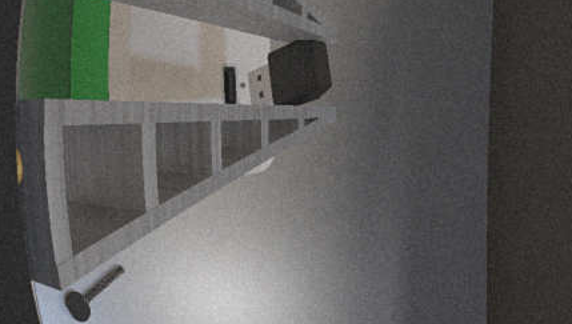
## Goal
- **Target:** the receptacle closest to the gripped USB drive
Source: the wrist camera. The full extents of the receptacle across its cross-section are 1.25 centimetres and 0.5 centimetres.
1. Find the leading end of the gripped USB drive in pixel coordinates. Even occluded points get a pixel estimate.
(254, 91)

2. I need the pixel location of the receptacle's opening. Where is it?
(230, 85)

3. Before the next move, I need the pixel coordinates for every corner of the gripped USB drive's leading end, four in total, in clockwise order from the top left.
(246, 72), (257, 74), (261, 110), (251, 110)

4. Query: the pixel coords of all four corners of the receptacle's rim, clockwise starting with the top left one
(223, 66), (235, 67), (236, 104), (224, 104)

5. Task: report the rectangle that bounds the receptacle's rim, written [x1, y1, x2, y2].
[223, 66, 236, 104]

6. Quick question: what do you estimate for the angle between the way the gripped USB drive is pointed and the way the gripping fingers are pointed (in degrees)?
75

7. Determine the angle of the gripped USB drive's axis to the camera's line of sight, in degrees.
44

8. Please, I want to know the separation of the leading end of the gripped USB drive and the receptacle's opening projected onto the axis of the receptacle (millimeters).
14

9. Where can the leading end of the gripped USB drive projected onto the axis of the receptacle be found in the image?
(251, 78)

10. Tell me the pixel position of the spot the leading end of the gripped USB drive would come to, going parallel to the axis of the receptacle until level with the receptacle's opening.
(232, 97)

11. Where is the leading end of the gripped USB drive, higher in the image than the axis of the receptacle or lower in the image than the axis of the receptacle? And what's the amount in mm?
4 mm lower

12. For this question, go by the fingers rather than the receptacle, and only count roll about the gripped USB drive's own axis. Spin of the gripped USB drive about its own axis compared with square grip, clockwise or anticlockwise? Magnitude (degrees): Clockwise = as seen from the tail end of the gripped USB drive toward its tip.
1° clockwise

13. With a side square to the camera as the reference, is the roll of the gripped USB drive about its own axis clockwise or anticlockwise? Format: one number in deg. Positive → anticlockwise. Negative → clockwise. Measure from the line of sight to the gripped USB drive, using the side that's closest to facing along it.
-19

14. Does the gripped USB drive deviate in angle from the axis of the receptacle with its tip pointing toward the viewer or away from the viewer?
Toward

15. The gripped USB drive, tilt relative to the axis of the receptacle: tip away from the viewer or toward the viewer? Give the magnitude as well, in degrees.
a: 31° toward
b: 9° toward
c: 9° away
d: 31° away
b

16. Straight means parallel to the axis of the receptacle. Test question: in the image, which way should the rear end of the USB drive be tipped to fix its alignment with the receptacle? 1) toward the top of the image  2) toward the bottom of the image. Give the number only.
2
